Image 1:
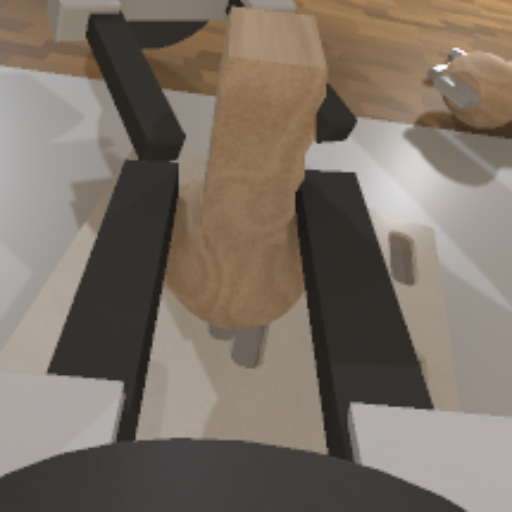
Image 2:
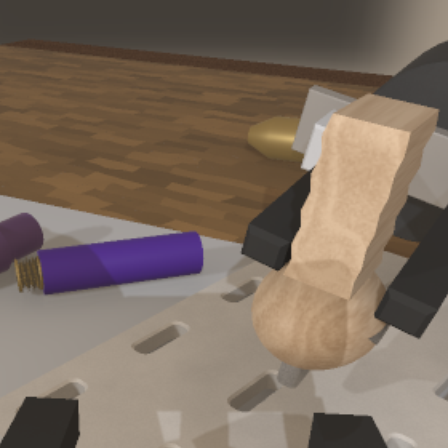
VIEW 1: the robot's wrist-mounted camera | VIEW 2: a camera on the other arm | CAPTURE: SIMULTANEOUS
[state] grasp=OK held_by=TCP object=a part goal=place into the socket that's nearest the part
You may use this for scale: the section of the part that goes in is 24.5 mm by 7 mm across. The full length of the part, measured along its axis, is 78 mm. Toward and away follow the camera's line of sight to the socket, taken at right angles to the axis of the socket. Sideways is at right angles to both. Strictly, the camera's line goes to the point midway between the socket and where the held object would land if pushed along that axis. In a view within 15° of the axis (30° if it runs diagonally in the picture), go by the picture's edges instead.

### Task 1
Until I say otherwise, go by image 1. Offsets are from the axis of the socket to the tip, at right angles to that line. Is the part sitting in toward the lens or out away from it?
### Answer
in
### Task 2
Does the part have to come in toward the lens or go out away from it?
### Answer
out
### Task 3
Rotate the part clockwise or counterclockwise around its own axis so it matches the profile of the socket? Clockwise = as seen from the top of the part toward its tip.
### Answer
clockwise
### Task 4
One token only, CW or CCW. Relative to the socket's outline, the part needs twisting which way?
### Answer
CW
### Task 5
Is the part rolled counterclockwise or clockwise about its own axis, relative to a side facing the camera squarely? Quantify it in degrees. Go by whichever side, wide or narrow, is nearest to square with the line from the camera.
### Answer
6 degrees counterclockwise
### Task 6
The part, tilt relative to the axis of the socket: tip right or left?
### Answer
right
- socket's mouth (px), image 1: (251, 328)
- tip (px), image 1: (223, 304)
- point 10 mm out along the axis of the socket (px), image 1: (260, 305)
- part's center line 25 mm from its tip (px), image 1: (236, 235)
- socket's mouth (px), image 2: (258, 389)
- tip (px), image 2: (299, 367)
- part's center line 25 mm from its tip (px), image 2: (321, 302)
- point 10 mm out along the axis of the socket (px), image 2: (262, 366)
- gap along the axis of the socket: 12 mm
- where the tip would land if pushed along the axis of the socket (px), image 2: (293, 395)
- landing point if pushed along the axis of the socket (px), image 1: (213, 331)
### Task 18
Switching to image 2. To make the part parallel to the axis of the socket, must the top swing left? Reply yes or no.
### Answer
yes
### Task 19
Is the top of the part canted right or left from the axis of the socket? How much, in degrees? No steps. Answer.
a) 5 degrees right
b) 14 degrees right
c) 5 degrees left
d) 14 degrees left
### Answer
a
